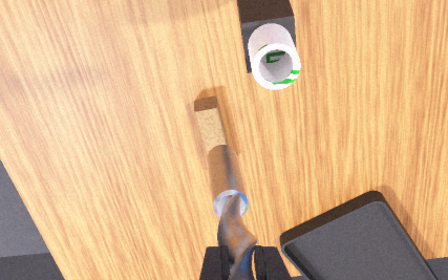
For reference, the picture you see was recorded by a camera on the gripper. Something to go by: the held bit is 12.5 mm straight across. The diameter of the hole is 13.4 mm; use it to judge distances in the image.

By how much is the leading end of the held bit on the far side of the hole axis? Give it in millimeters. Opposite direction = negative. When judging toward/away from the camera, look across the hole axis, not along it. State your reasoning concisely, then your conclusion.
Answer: Leading end at [221, 157], hole at [276, 67]
Gap along the axis ≈ 4.2 mm
Pushed straight in, it lands at [221, 152]
Its miss has a component of 75.7 px further from the camera
Scale that way ≈ 2.25 px/mm
Offset = 75.7 / 2.25 = 33.6 mm
Final answer: +33.6
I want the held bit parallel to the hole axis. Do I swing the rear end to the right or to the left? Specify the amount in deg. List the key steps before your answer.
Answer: Leading end at [221, 157]
50 mm back along its center line: [233, 220]
If it were straight, that would be at [224, 231]
The difference has a component of 10.8 px to the right
At about 2.96 px/mm, that's 10.8 / 2.96 = 3.6 mm
Its rear end leans asin(3.6 / 50) = 4° that way, so its leading end points to the left
Final answer: 4° left
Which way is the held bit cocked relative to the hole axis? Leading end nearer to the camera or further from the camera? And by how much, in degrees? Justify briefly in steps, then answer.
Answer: If it were straight, the held bit would be seen about 30° from end-on
It's seen about 26° from end-on
Its rear end leans 30 - 26 = 4° nearer to the camera, so its leading end points further from the camera
Final answer: 4° further
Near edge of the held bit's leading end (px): [220, 146]
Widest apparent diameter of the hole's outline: 35 px
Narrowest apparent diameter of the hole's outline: 32 px
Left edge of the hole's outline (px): [259, 70]
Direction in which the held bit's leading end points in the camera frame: [-0.06, -0.47, 0.88]
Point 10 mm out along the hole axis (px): [279, 77]
